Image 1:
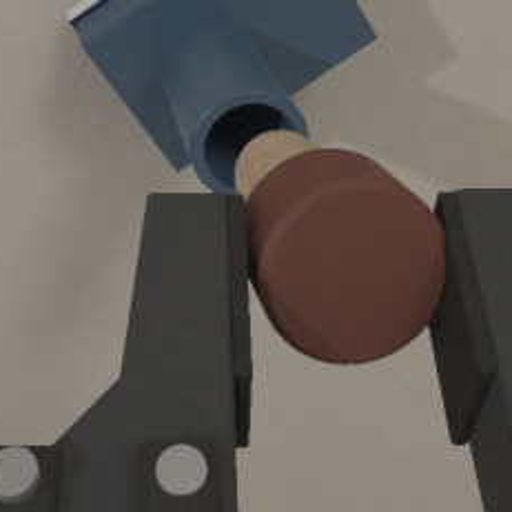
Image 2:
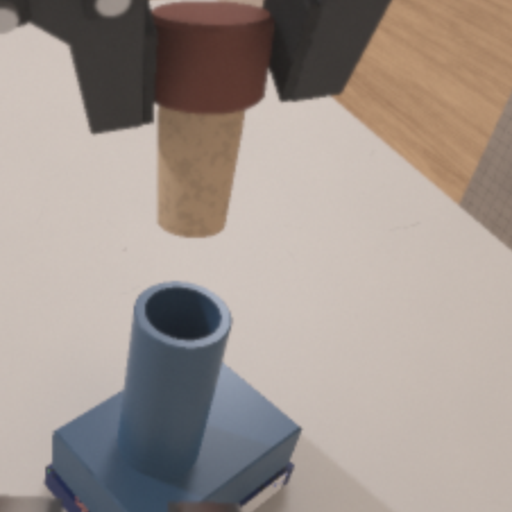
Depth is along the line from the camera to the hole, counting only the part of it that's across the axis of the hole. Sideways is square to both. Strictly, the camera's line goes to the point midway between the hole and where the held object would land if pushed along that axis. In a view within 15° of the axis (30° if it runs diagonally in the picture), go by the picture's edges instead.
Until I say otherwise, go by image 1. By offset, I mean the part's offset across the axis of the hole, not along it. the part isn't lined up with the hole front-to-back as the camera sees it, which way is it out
forward, toward the camera
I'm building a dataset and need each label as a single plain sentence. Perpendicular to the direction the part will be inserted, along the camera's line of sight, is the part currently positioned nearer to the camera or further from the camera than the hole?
It is positioned nearer to the camera.
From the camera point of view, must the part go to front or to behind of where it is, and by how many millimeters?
To behind, 4 mm
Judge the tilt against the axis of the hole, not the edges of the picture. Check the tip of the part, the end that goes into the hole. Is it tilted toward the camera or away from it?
Away from it
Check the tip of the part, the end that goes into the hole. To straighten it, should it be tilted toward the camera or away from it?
Toward the camera
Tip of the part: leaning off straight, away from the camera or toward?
Away
